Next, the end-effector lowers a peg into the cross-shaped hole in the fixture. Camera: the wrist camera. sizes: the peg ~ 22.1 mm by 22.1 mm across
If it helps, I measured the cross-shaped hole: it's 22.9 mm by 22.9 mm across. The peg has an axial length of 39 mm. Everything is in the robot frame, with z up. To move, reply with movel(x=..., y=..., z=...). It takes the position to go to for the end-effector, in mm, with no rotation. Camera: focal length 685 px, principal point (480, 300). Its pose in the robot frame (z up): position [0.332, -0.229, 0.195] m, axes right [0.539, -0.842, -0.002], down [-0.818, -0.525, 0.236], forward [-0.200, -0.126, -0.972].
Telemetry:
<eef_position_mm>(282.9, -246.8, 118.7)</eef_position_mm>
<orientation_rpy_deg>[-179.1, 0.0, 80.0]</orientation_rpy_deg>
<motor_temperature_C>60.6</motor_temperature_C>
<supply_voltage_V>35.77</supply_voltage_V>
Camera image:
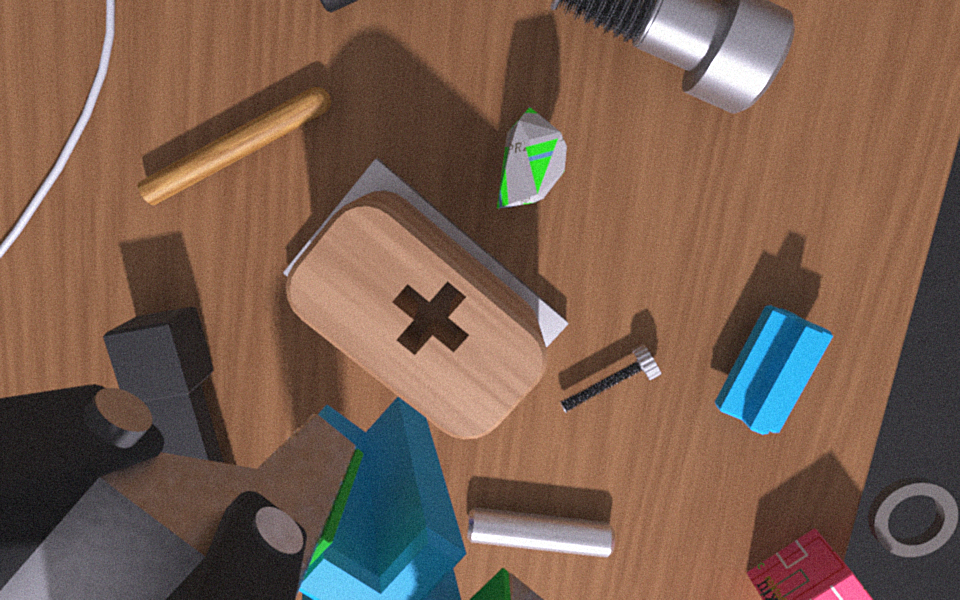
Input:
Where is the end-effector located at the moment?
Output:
(282.9, -246.8, 118.7)

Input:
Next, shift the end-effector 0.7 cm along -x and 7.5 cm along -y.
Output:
movel(x=275.9, y=-321.8, z=118.7)

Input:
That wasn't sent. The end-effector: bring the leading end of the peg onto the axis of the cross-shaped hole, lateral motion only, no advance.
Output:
movel(x=285.6, y=-250.4, z=118.7)
